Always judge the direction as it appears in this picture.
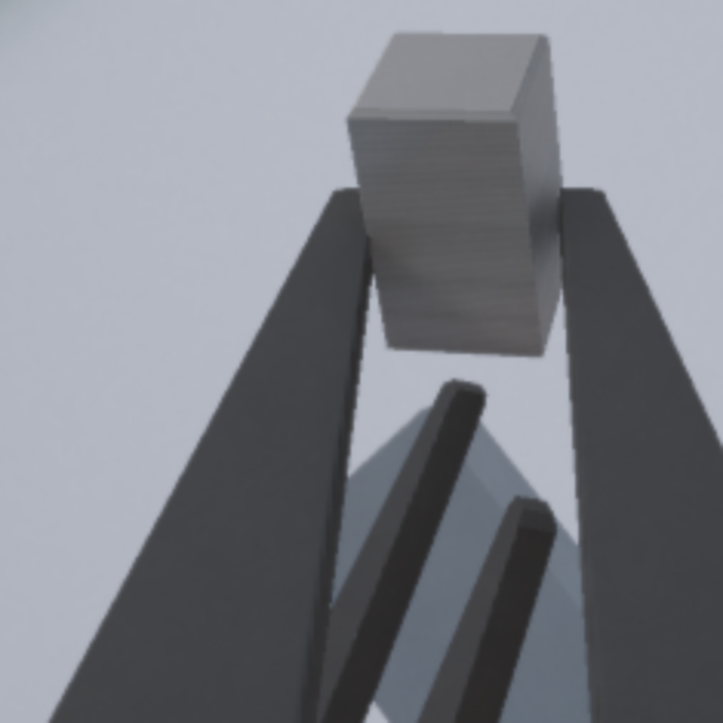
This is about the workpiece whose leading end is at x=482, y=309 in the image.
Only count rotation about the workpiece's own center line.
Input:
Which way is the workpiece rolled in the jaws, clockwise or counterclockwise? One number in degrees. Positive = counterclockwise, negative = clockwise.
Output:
-12
